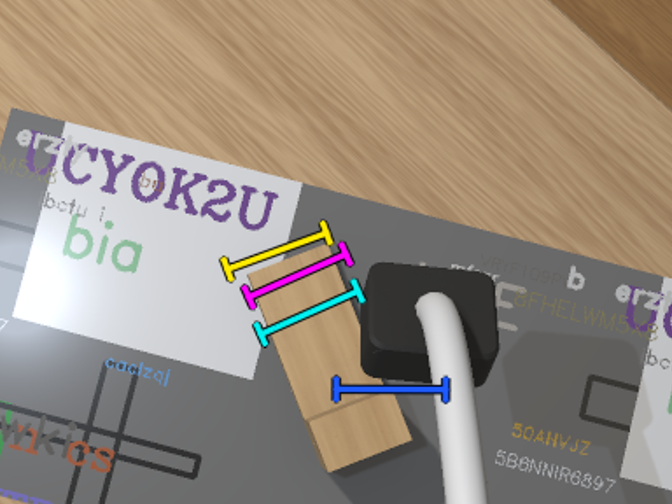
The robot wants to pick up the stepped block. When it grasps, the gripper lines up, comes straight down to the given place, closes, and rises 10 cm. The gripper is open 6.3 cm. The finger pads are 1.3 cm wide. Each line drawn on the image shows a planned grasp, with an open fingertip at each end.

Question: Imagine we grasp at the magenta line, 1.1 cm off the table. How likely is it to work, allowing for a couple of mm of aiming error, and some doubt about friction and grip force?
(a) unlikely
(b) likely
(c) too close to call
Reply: b
